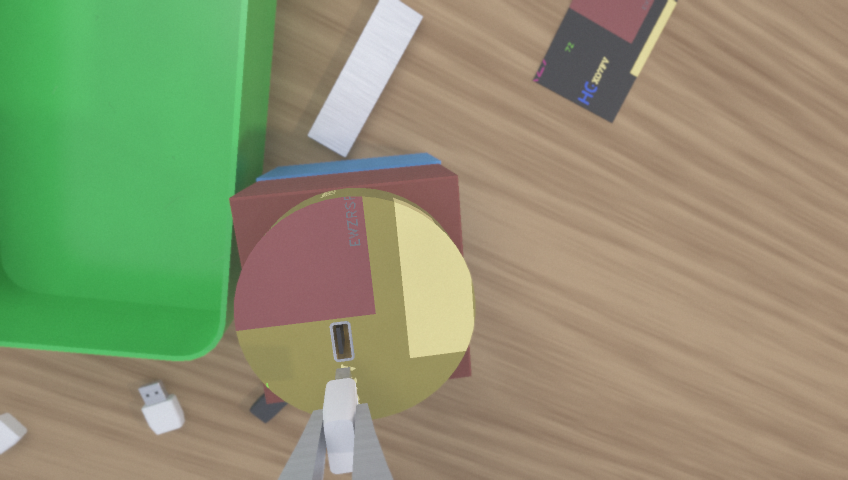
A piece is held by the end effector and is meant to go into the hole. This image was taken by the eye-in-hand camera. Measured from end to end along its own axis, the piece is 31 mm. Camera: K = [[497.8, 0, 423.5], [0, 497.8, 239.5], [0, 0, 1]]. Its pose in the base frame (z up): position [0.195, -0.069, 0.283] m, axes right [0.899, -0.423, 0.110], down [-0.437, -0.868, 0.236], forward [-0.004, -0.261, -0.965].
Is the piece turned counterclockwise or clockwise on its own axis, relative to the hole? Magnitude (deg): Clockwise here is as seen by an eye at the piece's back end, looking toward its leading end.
0°
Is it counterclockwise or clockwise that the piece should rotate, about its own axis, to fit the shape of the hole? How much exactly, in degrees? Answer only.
0°
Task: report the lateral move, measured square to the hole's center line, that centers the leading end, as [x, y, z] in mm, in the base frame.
[2.5, 8.4, 0.0]
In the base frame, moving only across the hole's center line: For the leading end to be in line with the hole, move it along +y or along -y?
+y
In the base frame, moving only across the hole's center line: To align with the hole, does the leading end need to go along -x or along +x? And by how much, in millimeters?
3 mm +x
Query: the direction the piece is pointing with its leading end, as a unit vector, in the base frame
[0.00, 0.01, -1.00]
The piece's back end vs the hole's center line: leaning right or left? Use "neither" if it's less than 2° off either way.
neither
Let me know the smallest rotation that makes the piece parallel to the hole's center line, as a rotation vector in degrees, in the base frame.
[-1, 0, 0]
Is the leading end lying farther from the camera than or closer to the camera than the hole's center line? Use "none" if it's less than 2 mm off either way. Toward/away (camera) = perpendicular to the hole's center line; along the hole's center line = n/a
farther
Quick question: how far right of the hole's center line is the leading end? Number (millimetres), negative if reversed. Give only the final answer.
2
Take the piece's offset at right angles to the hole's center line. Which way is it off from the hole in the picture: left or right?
Right
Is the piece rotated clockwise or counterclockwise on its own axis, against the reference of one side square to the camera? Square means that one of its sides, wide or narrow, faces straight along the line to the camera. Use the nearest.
counterclockwise
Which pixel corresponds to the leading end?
(345,384)
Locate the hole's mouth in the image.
(342,341)
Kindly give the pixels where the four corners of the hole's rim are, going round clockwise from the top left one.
(332,325), (347,323), (352,357), (337,359)
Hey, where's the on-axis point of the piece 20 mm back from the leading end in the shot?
(343,422)
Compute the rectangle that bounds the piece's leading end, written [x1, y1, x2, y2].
[335, 366, 354, 402]
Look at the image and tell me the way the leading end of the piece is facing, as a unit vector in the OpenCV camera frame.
[-0.12, -0.24, 0.96]
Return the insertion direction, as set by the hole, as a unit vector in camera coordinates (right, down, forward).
[-0.11, -0.24, 0.97]
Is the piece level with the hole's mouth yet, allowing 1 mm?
no
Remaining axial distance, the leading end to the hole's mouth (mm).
13 mm
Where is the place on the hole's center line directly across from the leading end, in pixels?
(340,359)
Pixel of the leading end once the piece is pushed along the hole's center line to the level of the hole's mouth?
(347,364)
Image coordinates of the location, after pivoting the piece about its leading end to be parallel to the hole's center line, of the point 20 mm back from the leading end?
(342,421)
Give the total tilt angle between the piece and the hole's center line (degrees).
1
